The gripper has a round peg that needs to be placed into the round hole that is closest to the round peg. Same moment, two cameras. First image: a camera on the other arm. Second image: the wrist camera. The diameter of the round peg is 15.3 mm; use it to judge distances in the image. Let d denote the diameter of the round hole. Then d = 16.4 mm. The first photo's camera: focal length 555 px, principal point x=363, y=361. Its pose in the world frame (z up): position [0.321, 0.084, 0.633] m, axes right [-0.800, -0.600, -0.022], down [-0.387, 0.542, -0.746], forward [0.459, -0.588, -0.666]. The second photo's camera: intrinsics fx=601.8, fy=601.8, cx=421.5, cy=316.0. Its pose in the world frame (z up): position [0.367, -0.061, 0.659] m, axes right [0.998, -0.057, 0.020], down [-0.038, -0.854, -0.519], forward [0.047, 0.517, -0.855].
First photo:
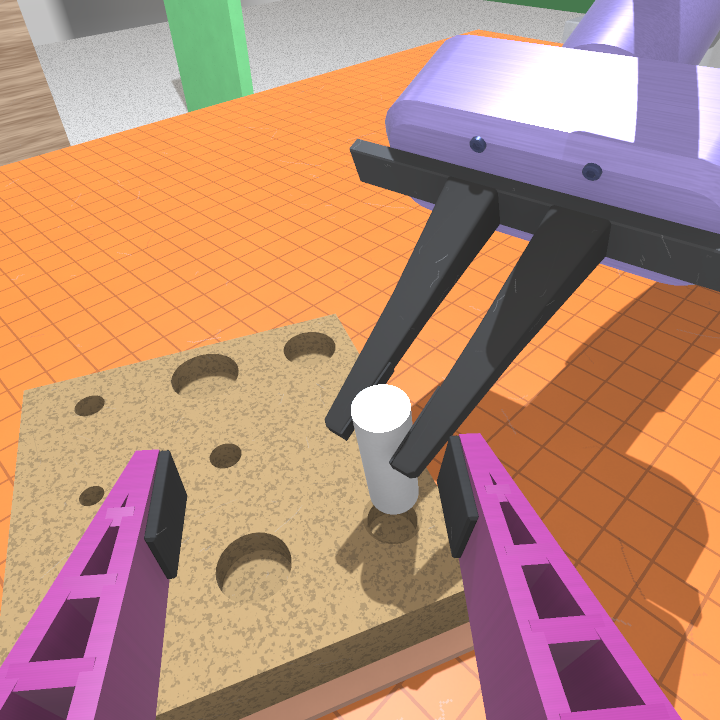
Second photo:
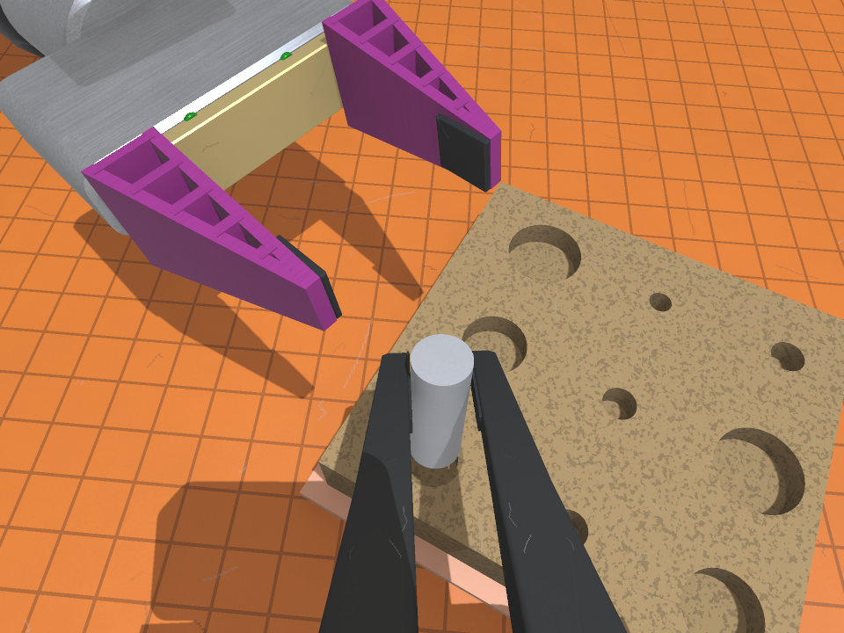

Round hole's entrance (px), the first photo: x=392, y=516
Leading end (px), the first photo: x=394, y=491
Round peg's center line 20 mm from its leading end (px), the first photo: x=388, y=457
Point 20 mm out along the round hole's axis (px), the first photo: x=393, y=479
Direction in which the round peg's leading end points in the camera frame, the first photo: [0.12, 0.67, 0.74]
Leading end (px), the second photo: x=434, y=444
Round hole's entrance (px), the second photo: x=432, y=455
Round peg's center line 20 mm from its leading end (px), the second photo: x=437, y=409
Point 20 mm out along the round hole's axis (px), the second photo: x=435, y=433
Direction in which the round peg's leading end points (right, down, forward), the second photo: [-0.03, 0.64, 0.77]
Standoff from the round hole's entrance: 13 mm
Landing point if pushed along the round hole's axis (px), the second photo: x=433, y=458
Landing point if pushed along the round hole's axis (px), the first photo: x=393, y=514

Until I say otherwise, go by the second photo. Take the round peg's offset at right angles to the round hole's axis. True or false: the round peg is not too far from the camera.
True

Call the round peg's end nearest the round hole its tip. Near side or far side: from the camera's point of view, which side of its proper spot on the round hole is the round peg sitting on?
Near side

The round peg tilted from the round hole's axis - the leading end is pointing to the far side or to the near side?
Near side

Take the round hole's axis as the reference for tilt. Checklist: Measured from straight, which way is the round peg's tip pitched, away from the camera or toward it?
The tip is pitched 8.3° toward the camera.

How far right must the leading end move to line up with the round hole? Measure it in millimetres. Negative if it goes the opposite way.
0

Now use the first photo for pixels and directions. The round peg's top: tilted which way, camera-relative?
Toward the camera.

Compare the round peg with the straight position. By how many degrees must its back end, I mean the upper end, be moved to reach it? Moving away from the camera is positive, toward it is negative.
+6.5°
